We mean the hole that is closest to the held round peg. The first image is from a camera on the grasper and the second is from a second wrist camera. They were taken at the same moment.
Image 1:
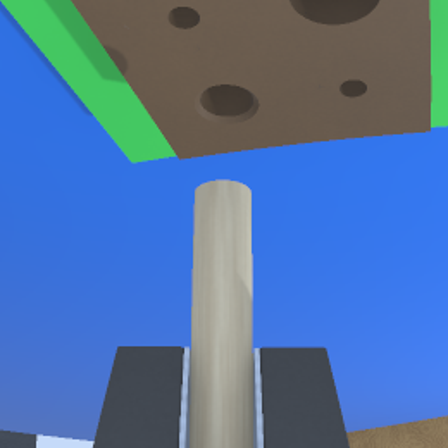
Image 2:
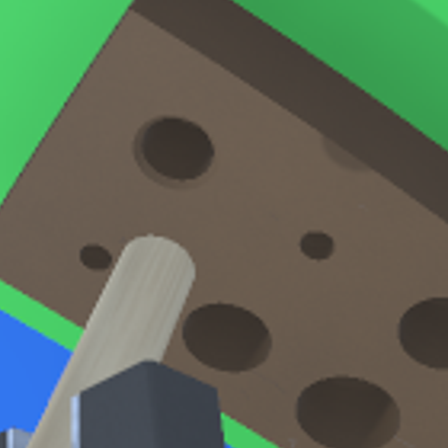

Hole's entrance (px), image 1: (226, 105)
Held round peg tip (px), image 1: (222, 193)
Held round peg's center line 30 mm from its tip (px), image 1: (221, 378)
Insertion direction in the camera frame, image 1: [0.03, -0.95, 0.31]
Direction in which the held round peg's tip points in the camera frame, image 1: [0.00, -0.96, 0.27]
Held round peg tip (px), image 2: (158, 266)
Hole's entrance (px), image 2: (175, 153)
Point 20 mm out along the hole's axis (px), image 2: (140, 241)
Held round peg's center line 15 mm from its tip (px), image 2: (121, 347)
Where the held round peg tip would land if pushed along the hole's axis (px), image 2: (193, 172)
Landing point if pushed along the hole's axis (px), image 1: (226, 92)
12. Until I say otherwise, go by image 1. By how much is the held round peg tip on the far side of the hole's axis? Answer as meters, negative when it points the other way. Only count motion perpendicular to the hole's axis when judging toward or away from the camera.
-0.0036
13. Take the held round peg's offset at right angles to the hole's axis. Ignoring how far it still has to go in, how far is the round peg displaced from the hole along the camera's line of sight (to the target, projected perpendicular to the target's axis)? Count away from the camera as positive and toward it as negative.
-3.6 mm
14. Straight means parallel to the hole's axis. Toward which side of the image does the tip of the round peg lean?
Left
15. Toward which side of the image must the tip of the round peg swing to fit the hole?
Right
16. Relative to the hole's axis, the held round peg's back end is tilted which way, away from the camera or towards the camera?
Away
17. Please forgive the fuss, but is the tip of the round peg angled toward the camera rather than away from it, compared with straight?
Yes
